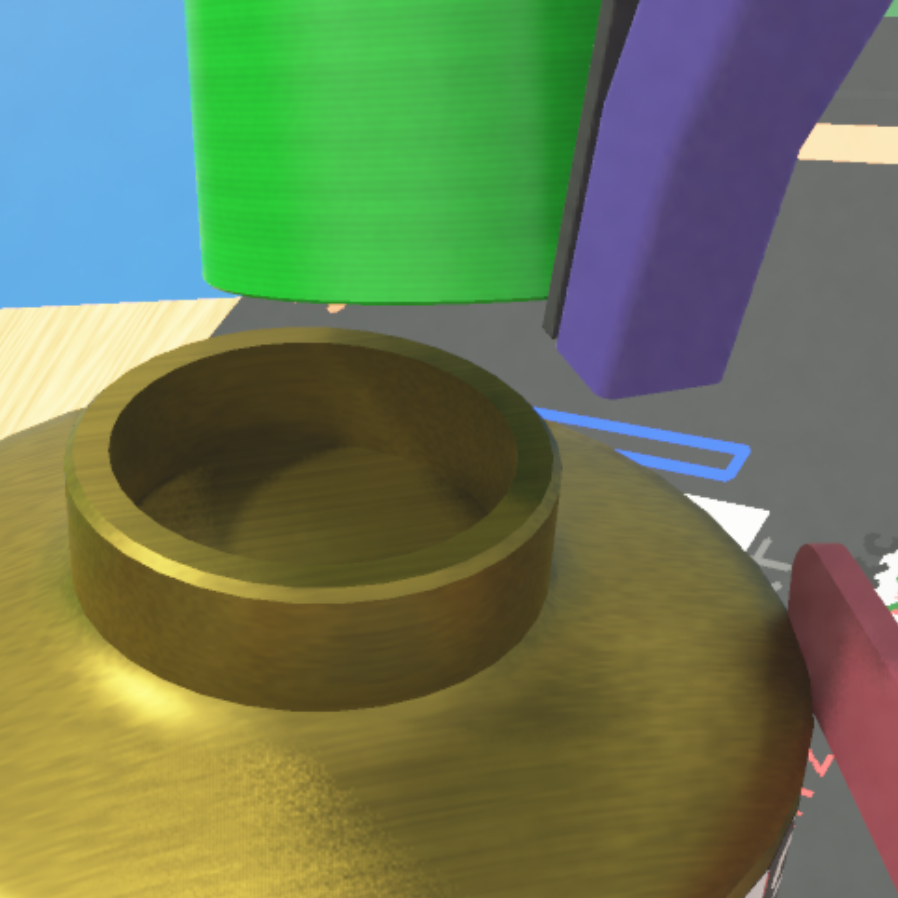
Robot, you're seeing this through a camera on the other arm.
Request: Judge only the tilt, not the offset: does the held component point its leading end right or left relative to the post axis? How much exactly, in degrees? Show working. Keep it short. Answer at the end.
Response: Leading end at (477, 265)
20 mm back along its center line: (470, 15)
If it were straight, that would be at (496, 30)
The difference has a component of 23.7 px left
At about 12.75 px/mm, that's 23.7 / 12.75 = 1.9 mm
Its back end leans asin(1.9 / 20) = 5° that way, so its leading end points right
Answer: Right, 5°
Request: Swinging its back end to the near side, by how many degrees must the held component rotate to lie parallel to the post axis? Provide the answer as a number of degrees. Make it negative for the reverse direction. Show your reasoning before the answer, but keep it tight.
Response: If it were straight, the held component would be seen about 63° from end-on
It's seen about 83° from end-on
Its back end leans 83 - 63 = 20° to the far side, so its leading end points to the near side
Answer: 20
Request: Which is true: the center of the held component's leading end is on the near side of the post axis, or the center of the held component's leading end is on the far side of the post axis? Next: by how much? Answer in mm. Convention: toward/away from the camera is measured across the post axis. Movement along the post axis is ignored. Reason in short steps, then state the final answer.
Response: Leading end at (477, 265), post at (313, 443)
Gap along the axis ≈ 13.0 mm
Pushed straight on, it lands at (466, 398)
Its miss has a component of 52.8 px to the far side
Scale that way ≈ 6.18 px/mm
Offset = 52.8 / 6.18 = 8.5 mm
Answer: Far side, 8.5 mm
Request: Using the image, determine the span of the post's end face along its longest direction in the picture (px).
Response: 479 px
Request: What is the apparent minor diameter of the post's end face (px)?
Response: 259 px
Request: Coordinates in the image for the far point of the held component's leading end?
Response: (477, 235)
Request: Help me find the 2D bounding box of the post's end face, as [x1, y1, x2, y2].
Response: [73, 327, 552, 586]
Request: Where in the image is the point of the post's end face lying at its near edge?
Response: (296, 587)
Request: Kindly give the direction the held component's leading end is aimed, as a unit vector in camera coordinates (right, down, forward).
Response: [0.05, 0.96, 0.26]
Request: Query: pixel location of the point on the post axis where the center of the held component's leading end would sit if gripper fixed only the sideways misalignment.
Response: (317, 306)
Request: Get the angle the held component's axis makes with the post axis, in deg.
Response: 21°
